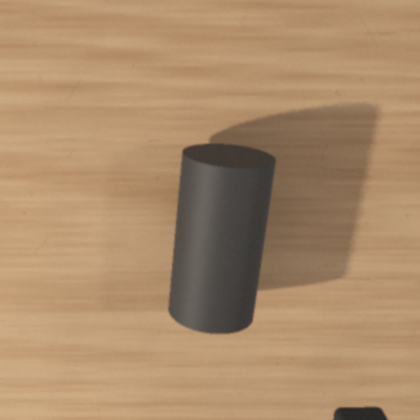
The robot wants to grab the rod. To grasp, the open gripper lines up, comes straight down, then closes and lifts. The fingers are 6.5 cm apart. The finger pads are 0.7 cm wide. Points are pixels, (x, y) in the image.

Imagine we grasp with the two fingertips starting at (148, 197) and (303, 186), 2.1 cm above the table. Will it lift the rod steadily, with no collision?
Yes
